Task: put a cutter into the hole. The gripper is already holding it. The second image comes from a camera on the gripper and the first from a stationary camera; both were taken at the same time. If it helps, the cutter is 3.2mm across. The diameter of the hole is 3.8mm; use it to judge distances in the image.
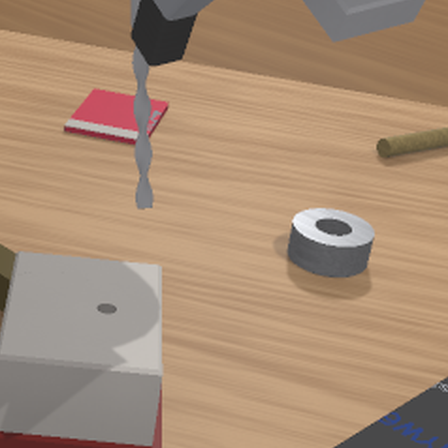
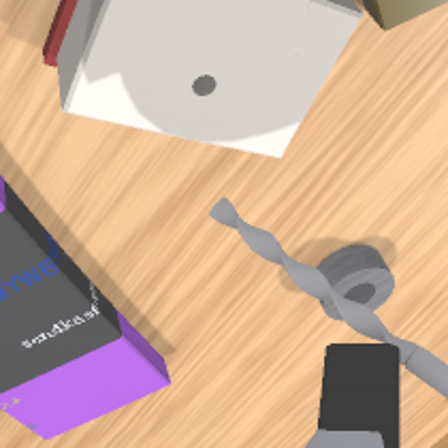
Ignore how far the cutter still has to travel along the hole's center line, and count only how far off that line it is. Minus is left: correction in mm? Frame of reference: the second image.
4.5 mm

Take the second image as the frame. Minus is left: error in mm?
-4.5 mm

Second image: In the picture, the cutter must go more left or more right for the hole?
More right

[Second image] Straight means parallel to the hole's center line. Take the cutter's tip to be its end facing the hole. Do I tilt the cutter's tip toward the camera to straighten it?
No.

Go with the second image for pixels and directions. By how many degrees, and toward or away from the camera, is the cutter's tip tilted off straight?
14 degrees, toward the camera.

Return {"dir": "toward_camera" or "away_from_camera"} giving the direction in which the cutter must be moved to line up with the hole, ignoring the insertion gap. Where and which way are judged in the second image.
{"dir": "toward_camera"}

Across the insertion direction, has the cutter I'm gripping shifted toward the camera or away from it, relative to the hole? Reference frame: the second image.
It has shifted away from the camera.

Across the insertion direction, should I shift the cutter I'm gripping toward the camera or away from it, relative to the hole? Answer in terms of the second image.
I should shift it toward the camera.

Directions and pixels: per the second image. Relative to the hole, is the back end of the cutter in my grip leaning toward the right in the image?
Yes
